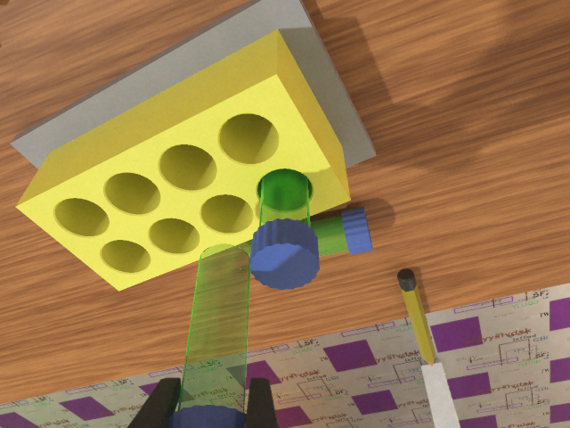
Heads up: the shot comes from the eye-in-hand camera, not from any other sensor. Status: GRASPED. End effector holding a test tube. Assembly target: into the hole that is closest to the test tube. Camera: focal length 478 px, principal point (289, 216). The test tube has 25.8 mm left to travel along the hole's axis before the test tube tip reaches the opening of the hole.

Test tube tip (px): (225, 259)
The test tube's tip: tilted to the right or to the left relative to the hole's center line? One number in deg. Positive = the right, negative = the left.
-1
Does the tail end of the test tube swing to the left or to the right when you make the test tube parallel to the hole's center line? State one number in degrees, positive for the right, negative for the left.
-1
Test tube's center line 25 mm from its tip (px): (219, 319)
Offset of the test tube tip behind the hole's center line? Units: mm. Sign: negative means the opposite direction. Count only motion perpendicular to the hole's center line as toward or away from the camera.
-2.8
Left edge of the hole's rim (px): (200, 212)
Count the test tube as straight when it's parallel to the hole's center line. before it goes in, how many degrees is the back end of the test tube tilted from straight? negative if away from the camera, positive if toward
-2°
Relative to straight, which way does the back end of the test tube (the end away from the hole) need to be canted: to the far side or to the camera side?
Camera side
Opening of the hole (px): (227, 215)
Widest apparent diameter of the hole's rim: 53 px
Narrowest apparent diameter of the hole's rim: 38 px
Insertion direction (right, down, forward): [-0.01, -0.67, 0.74]
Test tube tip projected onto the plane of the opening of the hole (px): (231, 210)
